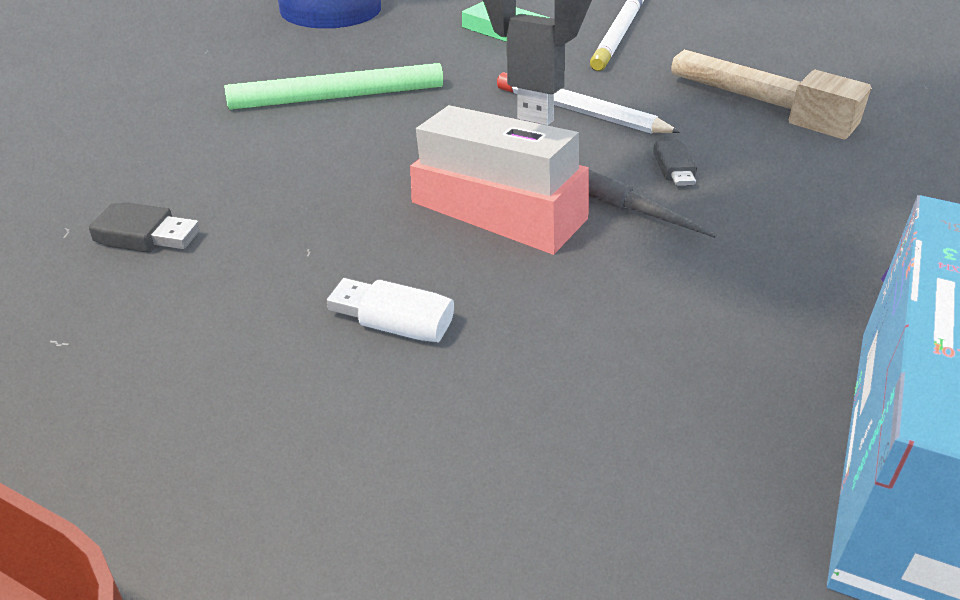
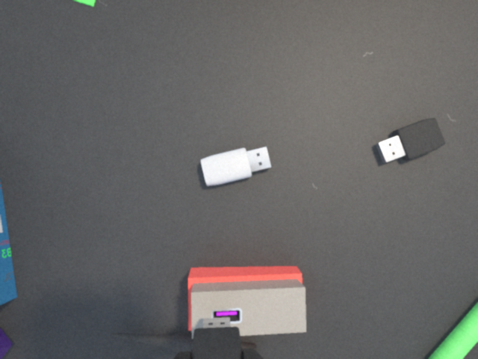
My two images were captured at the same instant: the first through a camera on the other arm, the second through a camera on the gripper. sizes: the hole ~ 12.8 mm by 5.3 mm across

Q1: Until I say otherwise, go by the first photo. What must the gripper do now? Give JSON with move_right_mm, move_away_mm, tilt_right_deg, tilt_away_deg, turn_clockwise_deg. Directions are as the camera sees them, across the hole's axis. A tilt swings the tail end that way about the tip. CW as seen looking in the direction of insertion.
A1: {"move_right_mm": -4.2, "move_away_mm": 2.5, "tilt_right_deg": -2, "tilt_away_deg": -2, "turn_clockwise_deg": 0}

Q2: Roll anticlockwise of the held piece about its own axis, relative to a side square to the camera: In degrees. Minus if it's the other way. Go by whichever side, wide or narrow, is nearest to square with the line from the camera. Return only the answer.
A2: -30

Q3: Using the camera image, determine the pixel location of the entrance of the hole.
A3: (524, 134)

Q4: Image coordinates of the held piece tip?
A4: (535, 120)

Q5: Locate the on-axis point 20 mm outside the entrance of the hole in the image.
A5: (521, 80)

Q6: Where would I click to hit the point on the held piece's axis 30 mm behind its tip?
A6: (535, 33)

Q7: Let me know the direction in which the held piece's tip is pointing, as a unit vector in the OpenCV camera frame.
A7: [0.04, 0.83, 0.56]

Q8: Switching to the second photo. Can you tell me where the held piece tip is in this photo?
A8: (216, 322)

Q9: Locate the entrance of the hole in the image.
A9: (226, 316)

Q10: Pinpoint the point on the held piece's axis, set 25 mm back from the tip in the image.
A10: (216, 354)

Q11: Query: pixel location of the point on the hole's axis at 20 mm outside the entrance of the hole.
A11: (228, 336)

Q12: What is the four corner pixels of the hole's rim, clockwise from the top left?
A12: (213, 311), (239, 309), (240, 321), (213, 322)

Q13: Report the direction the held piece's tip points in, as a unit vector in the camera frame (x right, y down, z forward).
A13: [-0.08, -0.02, 1.00]

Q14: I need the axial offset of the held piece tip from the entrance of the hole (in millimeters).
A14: 7 mm

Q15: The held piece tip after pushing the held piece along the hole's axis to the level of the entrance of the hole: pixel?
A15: (216, 316)

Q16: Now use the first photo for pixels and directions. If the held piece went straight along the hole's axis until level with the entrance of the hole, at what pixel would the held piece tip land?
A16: (536, 137)
